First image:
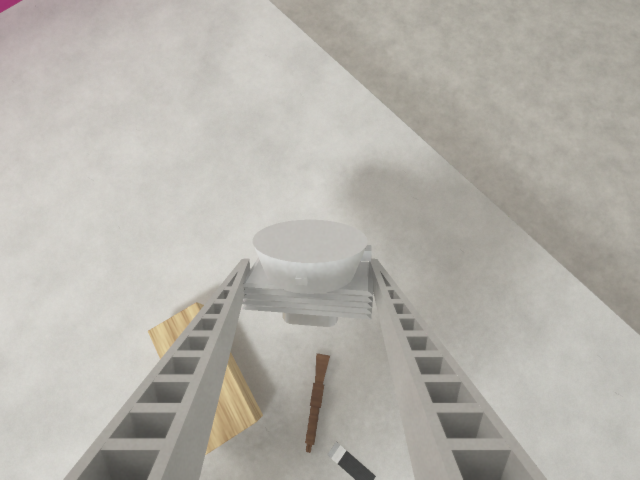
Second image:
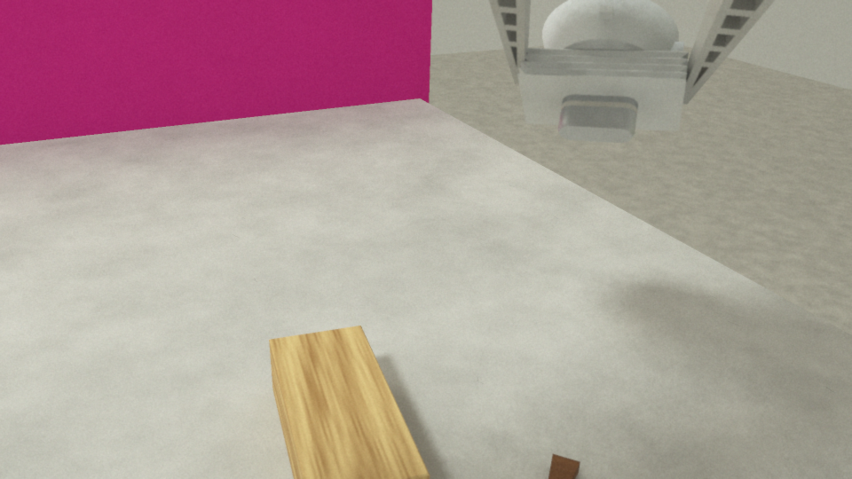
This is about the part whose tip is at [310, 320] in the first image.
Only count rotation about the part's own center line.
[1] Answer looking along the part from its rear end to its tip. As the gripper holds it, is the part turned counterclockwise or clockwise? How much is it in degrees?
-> clockwise, 7.5°
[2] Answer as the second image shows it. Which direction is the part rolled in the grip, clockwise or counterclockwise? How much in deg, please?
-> counterclockwise, 7.5°
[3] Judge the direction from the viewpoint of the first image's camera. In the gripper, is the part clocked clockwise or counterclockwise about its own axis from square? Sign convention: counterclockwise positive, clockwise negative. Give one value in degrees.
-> -7.5
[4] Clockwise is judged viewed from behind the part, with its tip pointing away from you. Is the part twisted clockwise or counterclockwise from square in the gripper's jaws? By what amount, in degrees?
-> clockwise, 7.5°
